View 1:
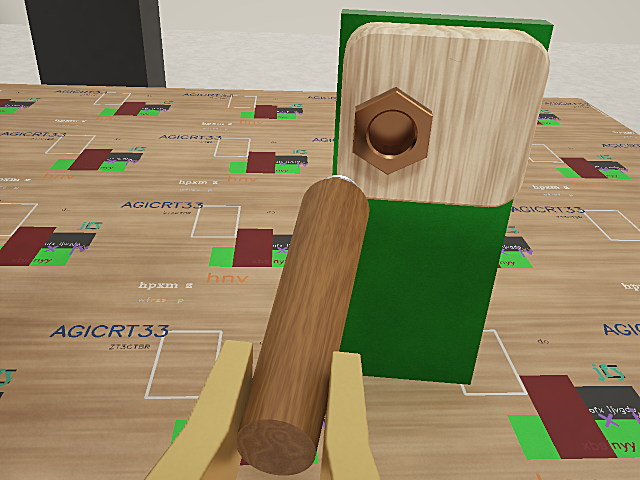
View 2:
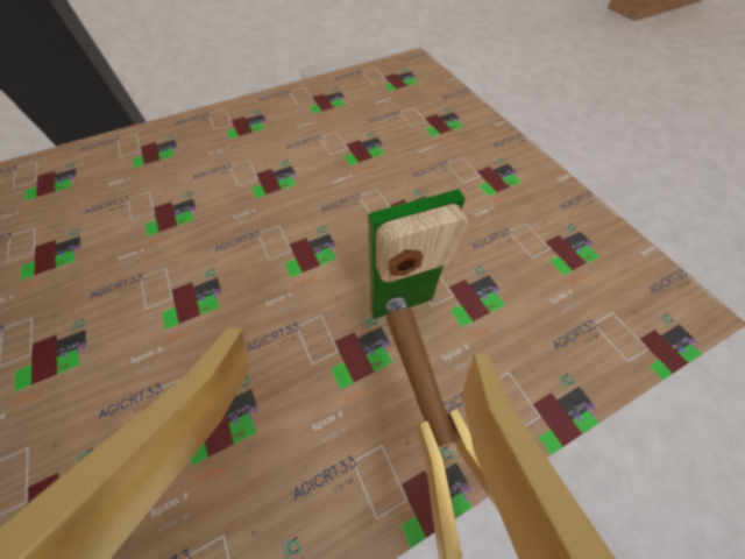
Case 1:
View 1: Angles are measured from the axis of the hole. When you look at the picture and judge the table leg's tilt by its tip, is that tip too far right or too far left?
The tip is too far right.
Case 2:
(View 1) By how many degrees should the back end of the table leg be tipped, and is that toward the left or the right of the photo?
3°, toward the right.
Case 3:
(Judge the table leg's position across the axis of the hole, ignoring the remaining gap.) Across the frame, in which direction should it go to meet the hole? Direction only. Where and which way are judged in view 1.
right
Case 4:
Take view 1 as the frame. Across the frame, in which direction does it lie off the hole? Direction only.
left
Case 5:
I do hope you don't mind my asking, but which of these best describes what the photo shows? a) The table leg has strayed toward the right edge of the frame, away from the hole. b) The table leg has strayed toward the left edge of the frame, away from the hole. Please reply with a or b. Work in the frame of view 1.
b
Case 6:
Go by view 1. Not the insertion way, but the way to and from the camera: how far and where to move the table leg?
14.6 mm closer to the camera
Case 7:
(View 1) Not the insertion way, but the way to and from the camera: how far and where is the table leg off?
14.6 mm too far from the camera
